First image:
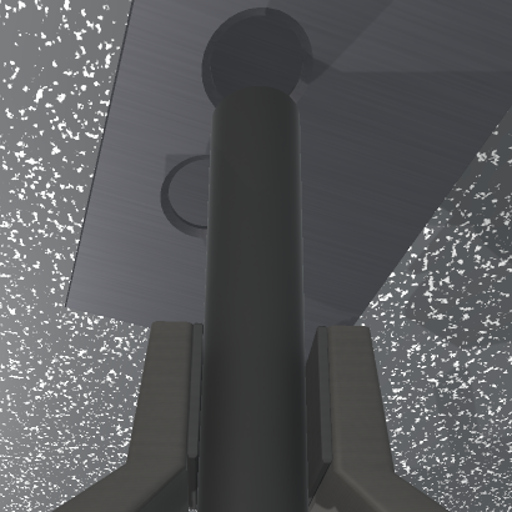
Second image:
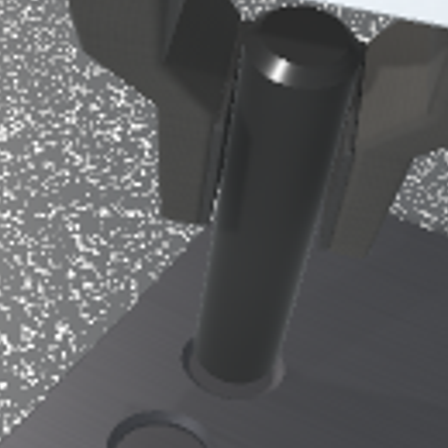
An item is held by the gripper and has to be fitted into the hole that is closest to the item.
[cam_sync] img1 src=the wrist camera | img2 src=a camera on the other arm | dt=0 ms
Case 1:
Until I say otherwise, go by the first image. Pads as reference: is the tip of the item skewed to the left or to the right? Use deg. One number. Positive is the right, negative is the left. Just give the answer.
0
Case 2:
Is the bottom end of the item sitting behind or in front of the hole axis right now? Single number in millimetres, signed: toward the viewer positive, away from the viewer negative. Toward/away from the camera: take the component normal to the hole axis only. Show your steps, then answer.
The first image: tip at (255, 115), hole at (256, 69)
The second image: tip at (235, 351), hole at (233, 362)
Let g be the gap along the axis, d the offset away from the first image's camera, and s the offset to the right in the first image
s ≈ -0.6 mm
In the first image it looks 7.2 mm out along the axis: 0.41 g + 0.91 d = 7.2
In the second image it looks 2.1 mm out along the axis: 0.73 g - 0.68 d + 0.09 s = 2.1
Solving: g = 7.3 mm, d = 4.6 mm
Final answer: -4.6
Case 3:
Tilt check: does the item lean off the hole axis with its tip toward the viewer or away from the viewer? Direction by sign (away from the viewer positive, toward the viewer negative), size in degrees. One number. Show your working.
If it were straight, the item would be seen about 27° from end-on
It's seen about 43° from end-on
Its back end leans 43 - 27 = 16° away from the viewer, so its tip points toward the viewer
Final answer: -16
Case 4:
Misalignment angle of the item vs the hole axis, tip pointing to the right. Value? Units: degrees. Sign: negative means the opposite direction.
2
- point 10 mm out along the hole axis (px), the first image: (257, 96)
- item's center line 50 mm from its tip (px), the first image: (253, 357)
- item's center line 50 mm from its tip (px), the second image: (273, 184)
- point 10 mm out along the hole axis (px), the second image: (241, 325)
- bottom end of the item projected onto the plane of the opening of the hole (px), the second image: (229, 378)
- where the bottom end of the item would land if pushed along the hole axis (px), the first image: (254, 95)
